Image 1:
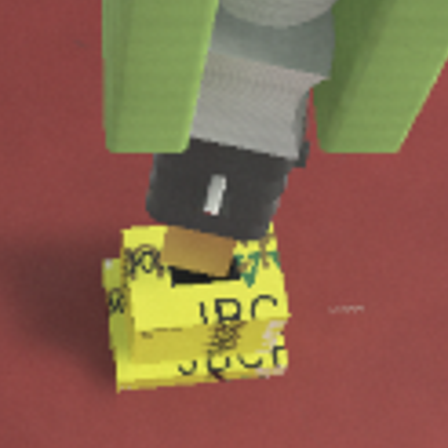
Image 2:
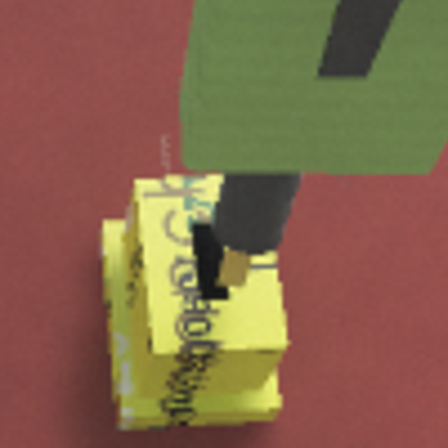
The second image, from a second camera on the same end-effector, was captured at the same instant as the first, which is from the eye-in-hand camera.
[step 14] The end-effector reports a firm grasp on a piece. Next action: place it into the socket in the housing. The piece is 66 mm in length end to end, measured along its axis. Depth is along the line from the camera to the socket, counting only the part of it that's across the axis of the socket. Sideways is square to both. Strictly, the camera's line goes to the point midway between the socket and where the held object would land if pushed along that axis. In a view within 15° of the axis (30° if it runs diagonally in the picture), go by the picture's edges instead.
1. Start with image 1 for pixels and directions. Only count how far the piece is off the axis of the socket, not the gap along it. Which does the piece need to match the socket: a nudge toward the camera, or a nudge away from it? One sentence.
It needs a nudge away from the camera.
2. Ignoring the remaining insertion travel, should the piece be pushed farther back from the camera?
Yes.
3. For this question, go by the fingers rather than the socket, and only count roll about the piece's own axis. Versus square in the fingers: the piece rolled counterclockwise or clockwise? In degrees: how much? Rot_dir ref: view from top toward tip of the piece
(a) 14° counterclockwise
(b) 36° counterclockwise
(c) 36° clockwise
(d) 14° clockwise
d
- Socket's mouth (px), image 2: (210, 260)
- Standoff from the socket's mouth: 8 mm
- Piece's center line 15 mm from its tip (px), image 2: (257, 185)
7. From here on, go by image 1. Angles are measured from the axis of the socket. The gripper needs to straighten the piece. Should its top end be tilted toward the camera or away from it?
toward
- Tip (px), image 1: (194, 261)
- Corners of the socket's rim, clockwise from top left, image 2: (191, 223), (219, 222), (229, 298), (200, 300)
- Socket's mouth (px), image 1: (204, 271)
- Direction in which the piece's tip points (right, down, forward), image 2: [0.00, 0.44, 0.90]
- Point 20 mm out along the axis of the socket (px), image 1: (220, 212)
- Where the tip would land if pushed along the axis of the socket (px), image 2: (226, 280)
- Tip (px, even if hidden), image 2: (239, 250)
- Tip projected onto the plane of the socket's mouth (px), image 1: (188, 284)
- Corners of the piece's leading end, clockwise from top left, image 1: (164, 244), (227, 259), (223, 277), (160, 263)
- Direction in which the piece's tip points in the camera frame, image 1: [0.00, 0.44, 0.90]
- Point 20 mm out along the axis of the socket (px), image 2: (240, 183)
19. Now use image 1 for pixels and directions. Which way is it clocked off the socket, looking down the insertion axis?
Clockwise
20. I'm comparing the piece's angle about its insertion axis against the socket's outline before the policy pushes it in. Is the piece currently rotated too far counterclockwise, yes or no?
No.
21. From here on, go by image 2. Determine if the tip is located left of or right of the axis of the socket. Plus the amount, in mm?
Right, 2 mm
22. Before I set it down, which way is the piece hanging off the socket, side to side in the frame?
Right
